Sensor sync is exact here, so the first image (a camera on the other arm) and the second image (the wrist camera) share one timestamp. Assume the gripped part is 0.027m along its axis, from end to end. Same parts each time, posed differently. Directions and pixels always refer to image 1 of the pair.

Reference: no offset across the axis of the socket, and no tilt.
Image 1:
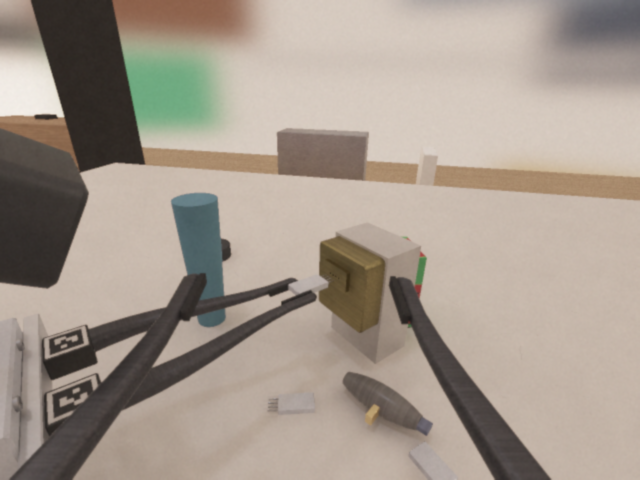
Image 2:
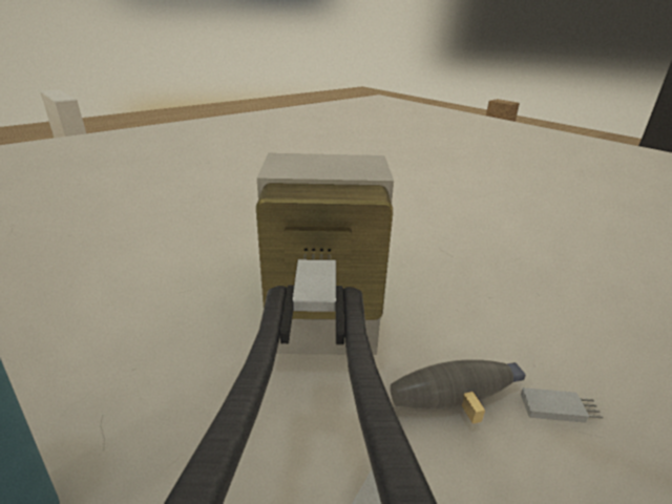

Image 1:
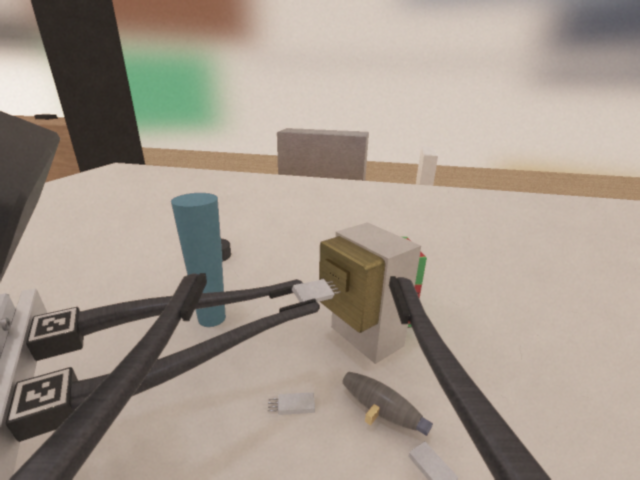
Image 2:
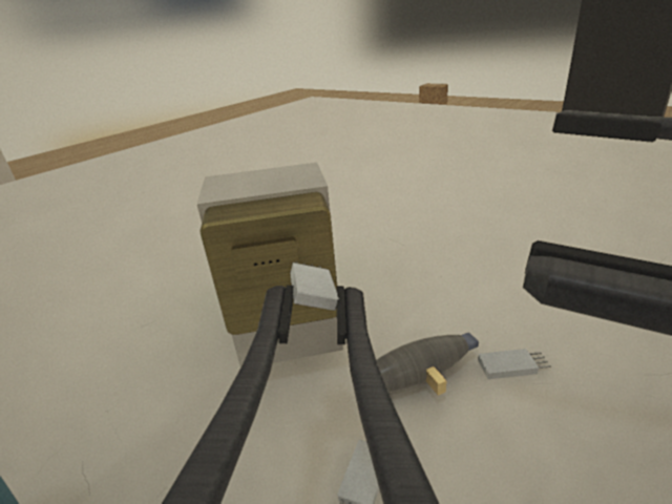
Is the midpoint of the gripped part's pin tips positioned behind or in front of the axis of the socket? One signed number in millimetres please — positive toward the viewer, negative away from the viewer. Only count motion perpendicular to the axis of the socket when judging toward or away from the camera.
12

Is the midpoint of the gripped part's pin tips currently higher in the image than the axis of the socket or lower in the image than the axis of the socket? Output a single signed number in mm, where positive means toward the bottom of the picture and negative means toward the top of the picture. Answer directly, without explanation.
6

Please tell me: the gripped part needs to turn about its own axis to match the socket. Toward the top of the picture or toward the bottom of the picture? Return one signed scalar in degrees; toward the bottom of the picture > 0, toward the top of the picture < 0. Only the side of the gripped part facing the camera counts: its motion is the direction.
-21

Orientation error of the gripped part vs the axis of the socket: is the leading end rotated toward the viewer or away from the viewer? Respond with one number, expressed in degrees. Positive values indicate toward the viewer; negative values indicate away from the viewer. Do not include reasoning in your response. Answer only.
-6

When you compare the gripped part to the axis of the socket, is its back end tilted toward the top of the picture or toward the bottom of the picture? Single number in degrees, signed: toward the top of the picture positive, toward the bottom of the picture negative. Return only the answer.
7

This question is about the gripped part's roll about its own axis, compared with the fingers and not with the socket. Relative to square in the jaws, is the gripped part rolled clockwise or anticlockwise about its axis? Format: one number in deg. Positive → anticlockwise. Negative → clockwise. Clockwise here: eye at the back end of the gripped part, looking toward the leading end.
-14
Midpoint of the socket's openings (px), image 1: (334, 275)
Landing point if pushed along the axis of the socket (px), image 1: (349, 281)
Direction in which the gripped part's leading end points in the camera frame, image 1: [0.79, -0.10, 0.60]
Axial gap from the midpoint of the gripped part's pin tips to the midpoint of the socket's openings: 10 mm

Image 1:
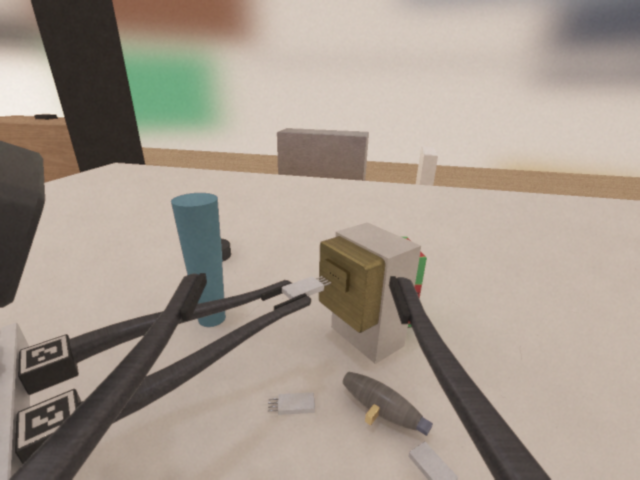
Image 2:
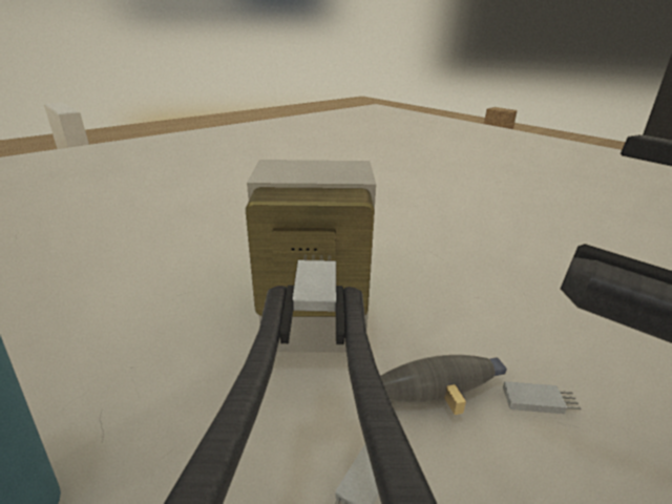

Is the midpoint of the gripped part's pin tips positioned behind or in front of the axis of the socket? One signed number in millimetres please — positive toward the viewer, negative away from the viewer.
6

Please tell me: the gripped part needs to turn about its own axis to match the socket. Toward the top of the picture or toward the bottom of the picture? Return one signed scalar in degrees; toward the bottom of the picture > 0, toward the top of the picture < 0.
-1

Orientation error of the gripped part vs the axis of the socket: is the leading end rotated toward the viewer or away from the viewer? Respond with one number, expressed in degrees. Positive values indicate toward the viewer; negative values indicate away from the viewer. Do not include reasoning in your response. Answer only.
0

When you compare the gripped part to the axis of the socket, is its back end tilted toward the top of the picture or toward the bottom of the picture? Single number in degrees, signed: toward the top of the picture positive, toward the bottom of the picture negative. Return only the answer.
0

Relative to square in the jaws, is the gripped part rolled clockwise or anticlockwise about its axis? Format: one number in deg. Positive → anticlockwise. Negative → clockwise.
-1
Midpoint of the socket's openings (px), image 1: (334, 275)
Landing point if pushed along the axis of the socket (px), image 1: (339, 274)
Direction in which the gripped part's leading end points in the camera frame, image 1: [0.80, -0.25, 0.54]
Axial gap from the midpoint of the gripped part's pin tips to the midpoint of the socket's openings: 10 mm

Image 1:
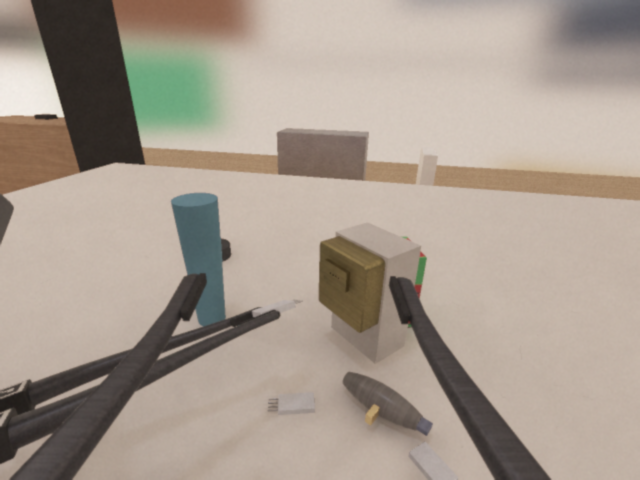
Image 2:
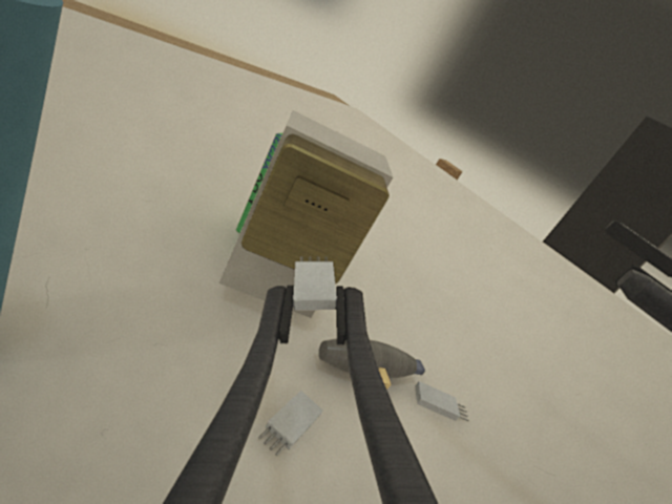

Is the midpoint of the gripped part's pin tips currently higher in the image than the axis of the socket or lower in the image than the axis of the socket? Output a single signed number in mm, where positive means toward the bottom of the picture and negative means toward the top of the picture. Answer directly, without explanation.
6

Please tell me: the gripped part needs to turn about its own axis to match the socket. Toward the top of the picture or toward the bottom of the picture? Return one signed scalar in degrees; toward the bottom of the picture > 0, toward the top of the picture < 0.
25

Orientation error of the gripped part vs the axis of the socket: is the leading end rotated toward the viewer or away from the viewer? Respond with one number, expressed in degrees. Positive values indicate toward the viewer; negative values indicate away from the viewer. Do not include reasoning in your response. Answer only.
-3

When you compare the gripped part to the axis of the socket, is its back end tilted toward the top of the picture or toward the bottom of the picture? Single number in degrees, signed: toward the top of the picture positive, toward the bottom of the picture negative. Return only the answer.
2

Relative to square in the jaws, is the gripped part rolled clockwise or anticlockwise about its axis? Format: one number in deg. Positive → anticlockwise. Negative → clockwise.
0
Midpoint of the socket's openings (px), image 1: (334, 275)
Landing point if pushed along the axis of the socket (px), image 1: (336, 285)
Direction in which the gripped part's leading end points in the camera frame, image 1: [0.79, -0.20, 0.59]
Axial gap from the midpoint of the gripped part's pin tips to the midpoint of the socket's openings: 28 mm

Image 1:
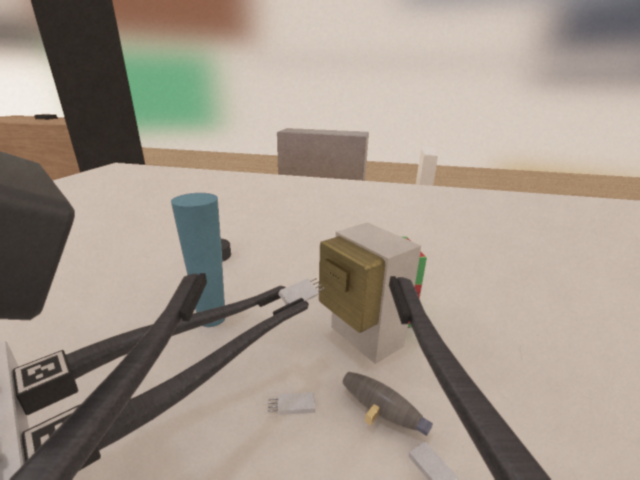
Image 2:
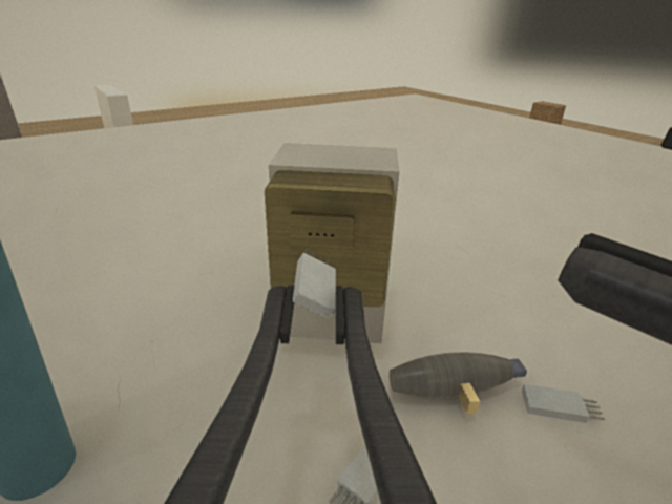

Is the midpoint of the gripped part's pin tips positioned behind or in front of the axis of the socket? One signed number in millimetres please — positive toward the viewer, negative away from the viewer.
-1

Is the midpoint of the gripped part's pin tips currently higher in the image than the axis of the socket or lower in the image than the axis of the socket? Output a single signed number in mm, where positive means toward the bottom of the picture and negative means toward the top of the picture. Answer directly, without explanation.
1

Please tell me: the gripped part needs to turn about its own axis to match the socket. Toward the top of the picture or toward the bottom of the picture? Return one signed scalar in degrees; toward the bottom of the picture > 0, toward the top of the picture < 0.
-29

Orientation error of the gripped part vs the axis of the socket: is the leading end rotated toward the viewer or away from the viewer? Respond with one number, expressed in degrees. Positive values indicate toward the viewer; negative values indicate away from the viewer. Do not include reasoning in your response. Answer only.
-4

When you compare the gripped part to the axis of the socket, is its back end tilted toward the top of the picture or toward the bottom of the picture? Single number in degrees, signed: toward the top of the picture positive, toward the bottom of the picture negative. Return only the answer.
-3

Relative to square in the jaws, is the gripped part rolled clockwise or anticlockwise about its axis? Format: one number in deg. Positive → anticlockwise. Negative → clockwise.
-29
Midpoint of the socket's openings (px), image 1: (334, 275)
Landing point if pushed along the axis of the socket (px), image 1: (334, 277)
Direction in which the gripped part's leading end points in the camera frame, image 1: [0.74, -0.28, 0.61]
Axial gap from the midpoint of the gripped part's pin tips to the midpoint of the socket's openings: 11 mm
